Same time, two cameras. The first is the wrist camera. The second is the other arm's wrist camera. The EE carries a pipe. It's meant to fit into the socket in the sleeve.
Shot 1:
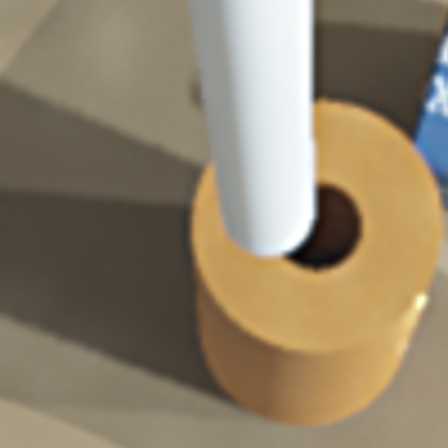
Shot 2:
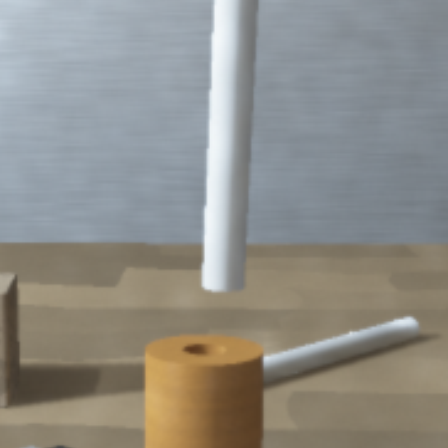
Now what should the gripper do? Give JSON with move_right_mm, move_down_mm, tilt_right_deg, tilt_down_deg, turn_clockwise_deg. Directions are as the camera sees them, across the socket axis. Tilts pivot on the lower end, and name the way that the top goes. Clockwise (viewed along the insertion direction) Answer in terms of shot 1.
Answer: {"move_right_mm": 3.9, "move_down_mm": -0.5, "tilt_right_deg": 2, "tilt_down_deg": 2, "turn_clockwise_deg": 0}
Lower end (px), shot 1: [265, 209]
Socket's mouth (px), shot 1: [317, 226]
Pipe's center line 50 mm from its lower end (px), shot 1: [249, 18]
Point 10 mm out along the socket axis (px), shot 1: [321, 201]
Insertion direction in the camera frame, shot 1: [0.00, 0.00, 1.00]
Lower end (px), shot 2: [223, 286]
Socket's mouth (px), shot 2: [204, 349]
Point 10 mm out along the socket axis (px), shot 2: [204, 286]
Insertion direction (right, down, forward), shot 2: [0.01, 0.98, 0.19]
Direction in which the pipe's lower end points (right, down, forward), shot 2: [-0.03, 0.98, 0.20]
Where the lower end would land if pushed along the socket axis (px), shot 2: [223, 345]
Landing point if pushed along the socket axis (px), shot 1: [264, 233]
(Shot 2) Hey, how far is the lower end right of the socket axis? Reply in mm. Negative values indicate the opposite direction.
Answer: 3.0
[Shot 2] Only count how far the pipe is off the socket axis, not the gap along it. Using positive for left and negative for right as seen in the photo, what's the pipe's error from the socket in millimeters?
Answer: -3.0 mm
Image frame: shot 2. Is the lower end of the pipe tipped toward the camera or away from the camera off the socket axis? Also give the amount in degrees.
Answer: 0°
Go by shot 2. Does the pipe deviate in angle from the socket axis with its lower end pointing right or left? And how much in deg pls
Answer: Left, 2°
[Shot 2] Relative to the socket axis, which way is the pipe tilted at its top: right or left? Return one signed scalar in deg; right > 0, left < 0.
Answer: 2
